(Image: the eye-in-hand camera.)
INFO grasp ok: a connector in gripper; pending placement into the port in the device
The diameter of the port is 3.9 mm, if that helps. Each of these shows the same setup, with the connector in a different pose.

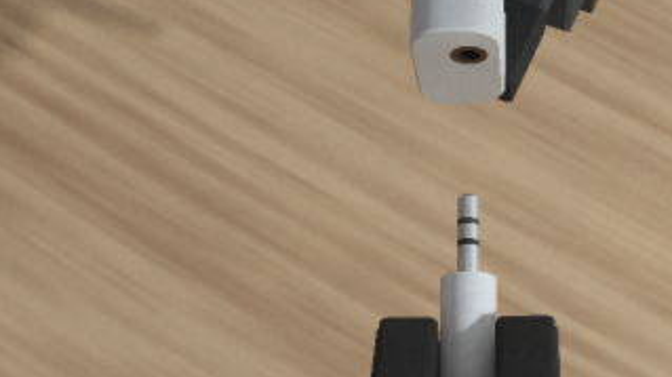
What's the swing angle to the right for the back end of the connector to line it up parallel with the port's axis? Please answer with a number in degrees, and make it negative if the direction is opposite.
0
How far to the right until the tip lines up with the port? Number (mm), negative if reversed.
0
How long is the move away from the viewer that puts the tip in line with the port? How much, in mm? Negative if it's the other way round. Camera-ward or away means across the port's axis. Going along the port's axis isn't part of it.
0
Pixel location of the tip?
[468, 196]

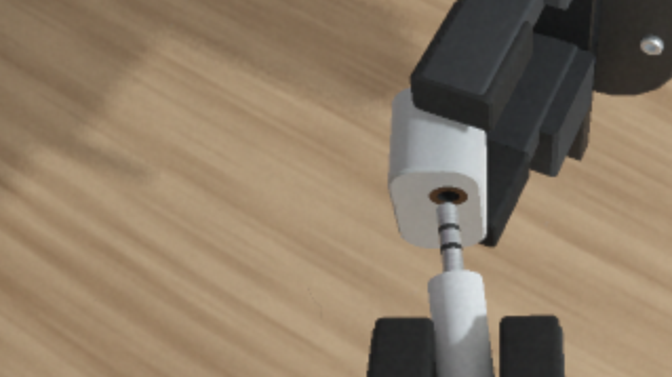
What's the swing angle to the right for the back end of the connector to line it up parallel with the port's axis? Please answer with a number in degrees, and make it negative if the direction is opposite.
-7
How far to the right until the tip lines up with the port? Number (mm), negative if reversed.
0
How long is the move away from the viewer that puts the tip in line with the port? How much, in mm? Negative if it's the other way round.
2
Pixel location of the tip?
[446, 205]

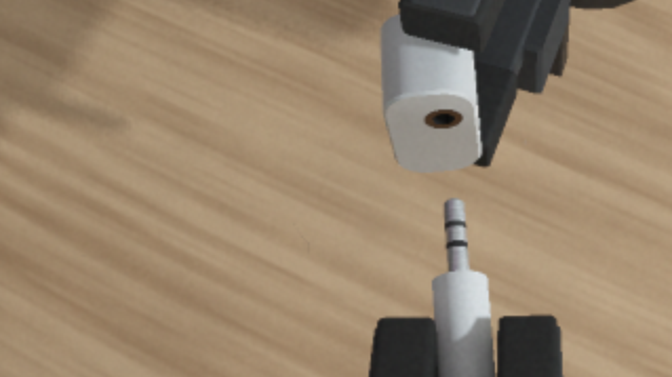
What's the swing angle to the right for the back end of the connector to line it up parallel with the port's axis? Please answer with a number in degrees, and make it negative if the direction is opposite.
0
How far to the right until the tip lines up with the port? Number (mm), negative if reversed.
-1
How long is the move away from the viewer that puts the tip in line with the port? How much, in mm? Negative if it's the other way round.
-1
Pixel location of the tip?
[453, 201]

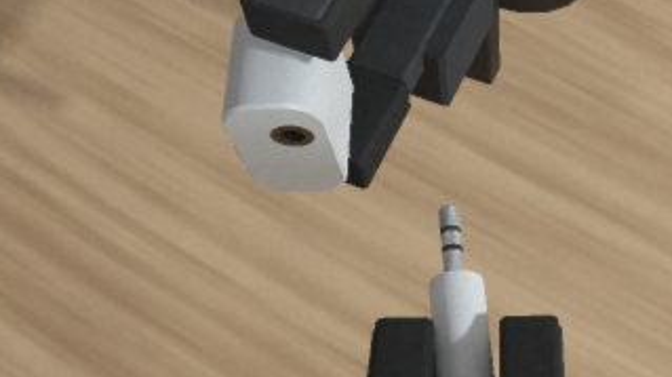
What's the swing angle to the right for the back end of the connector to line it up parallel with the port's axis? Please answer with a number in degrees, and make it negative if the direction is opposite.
-5
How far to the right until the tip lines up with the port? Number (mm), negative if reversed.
-25
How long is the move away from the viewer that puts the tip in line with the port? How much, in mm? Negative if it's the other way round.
-23
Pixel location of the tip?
[448, 208]

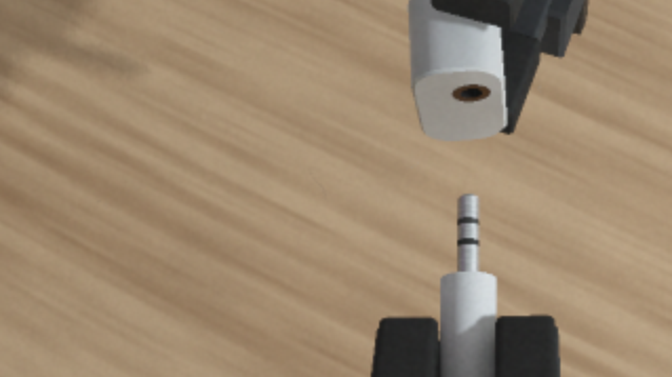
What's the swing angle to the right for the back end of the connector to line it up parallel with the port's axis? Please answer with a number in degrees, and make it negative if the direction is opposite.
4
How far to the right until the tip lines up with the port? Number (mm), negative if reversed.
2
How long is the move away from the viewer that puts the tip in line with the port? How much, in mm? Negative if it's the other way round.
2
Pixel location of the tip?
[468, 196]

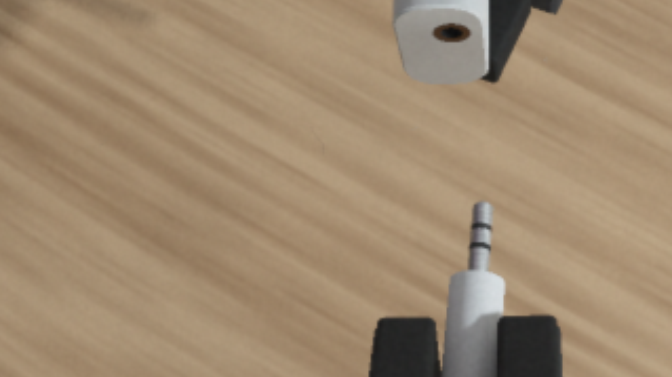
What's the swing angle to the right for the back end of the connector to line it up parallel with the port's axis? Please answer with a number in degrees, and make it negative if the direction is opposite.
4
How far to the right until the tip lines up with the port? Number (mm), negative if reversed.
-5
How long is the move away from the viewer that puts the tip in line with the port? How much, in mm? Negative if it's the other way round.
-5
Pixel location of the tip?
[483, 204]

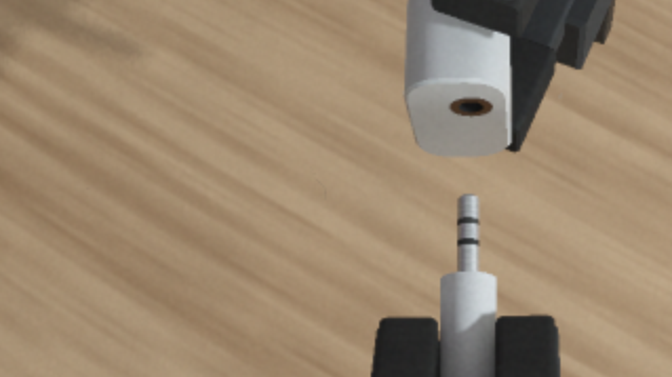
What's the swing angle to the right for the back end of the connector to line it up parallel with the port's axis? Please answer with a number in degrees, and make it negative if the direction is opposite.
0
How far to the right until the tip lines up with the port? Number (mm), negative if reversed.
0
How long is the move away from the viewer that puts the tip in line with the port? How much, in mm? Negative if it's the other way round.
-15
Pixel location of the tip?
[468, 196]

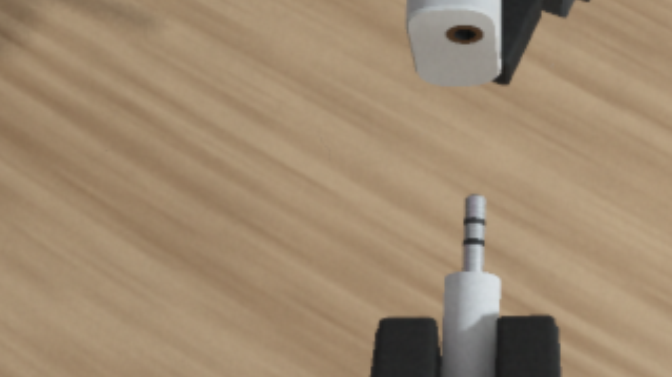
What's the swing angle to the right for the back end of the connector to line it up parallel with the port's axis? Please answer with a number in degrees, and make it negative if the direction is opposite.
2
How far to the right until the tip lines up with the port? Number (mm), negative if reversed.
-2
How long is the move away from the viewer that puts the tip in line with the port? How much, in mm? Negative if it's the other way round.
-2
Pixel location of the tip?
[475, 196]
